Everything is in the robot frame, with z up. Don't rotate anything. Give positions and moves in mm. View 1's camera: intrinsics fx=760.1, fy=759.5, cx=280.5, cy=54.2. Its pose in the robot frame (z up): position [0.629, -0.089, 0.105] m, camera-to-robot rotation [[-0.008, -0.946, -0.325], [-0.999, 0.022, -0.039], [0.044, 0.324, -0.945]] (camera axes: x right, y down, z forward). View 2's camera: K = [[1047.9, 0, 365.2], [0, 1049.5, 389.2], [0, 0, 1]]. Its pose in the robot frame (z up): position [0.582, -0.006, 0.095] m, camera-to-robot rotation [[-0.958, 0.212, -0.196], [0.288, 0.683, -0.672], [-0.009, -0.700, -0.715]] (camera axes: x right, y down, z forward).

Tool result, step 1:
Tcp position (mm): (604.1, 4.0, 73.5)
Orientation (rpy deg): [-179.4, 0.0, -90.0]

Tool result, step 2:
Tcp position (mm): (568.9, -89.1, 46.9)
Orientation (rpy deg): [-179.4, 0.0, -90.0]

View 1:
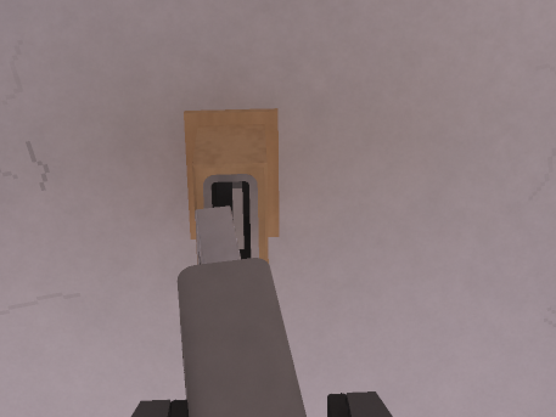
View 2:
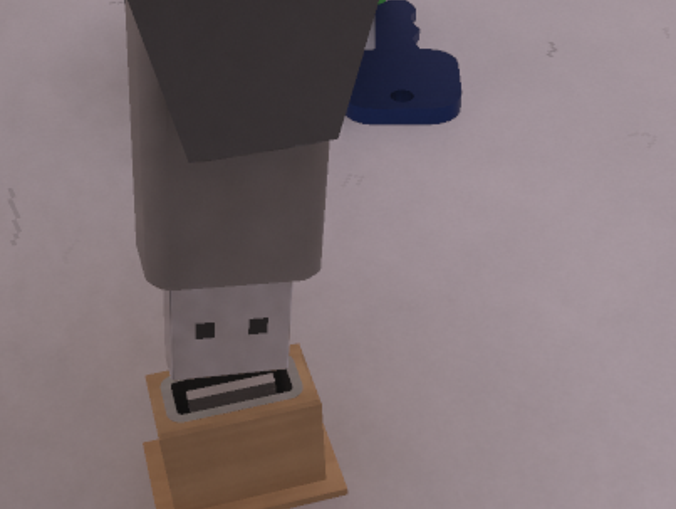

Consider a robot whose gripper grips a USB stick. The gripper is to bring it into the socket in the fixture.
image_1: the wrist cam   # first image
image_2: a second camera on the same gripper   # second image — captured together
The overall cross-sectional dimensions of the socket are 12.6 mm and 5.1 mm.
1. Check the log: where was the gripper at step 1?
(604.1, 4.0, 73.5)
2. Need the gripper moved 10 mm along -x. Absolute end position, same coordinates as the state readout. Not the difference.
(558.9, -89.1, 46.9)
